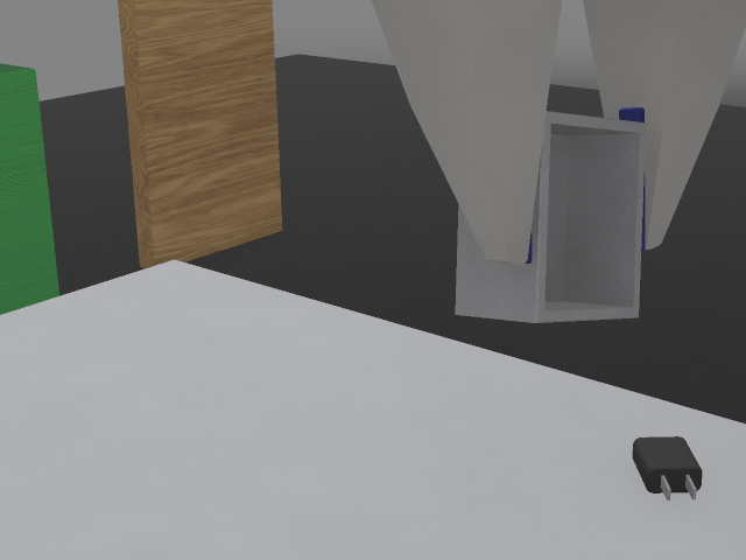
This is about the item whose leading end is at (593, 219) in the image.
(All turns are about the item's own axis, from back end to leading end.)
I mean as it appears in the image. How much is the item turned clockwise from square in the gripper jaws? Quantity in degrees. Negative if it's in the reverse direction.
4
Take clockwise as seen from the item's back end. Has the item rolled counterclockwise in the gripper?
Yes
